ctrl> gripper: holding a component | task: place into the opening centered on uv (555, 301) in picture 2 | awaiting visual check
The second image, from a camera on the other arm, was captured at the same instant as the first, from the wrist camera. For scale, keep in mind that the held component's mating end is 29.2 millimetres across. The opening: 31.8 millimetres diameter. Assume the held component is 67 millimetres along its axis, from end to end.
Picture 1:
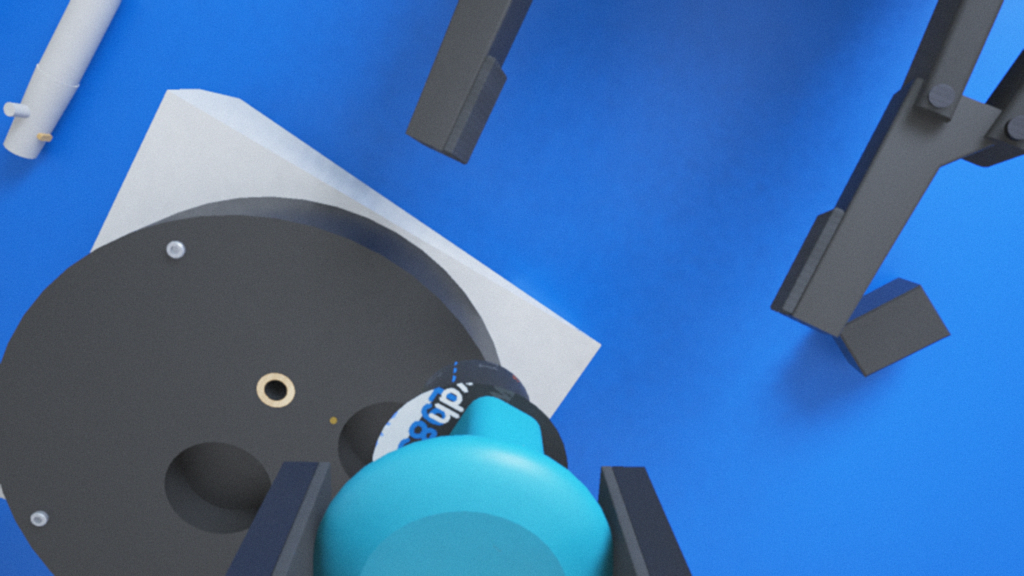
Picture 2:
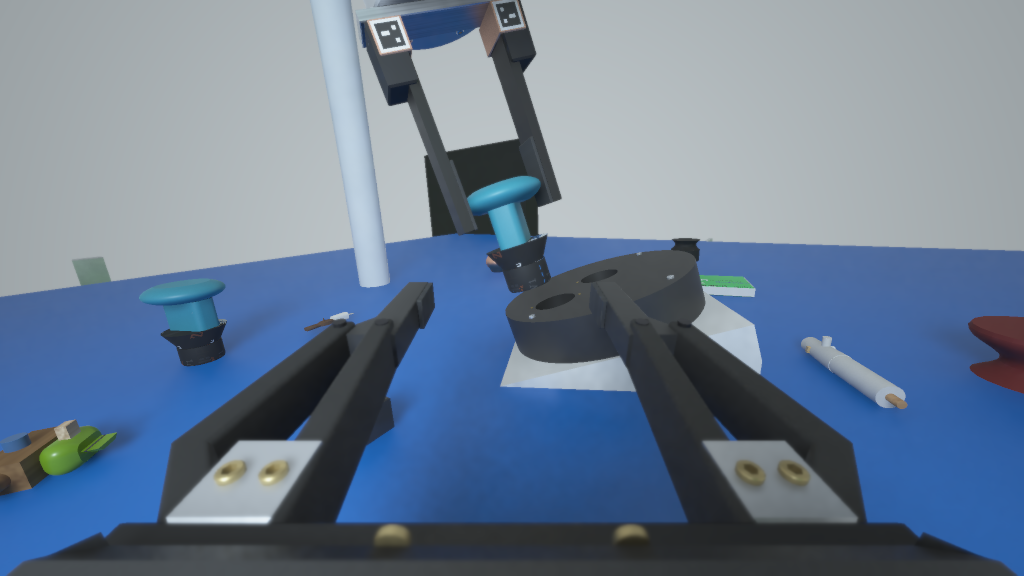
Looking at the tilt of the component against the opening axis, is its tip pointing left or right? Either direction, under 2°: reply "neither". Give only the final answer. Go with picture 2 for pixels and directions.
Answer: neither
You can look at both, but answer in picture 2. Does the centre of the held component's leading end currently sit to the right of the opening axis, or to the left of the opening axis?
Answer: left
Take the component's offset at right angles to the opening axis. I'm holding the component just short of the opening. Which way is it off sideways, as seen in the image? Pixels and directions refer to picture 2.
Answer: Left.
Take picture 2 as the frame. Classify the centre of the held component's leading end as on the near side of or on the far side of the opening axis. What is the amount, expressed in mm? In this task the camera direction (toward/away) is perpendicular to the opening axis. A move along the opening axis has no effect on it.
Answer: near side, 33.5 mm
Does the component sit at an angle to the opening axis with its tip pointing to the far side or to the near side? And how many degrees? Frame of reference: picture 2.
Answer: near side, 0.7°
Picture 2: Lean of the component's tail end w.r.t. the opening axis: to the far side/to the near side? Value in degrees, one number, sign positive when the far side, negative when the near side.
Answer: 0.7
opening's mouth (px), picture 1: [391, 449]
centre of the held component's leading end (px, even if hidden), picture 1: [474, 410]
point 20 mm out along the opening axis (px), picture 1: [381, 487]
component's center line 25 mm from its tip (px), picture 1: [471, 462]
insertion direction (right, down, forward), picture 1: [-0.04, -0.29, 0.96]
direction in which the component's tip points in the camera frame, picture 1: [-0.03, -0.29, 0.96]
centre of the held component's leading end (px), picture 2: [530, 285]
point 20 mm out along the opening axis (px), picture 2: [547, 277]
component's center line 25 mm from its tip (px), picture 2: [518, 249]
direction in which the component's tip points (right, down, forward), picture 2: [0.32, 0.93, 0.18]
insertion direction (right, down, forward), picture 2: [0.33, 0.92, 0.19]
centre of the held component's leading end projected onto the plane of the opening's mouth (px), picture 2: [542, 319]
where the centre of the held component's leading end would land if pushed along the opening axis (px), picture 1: [475, 370]
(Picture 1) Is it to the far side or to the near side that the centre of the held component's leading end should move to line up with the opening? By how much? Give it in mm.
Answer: far side, 29.2 mm
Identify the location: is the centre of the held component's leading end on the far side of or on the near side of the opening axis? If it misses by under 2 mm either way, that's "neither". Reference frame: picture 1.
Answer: near side
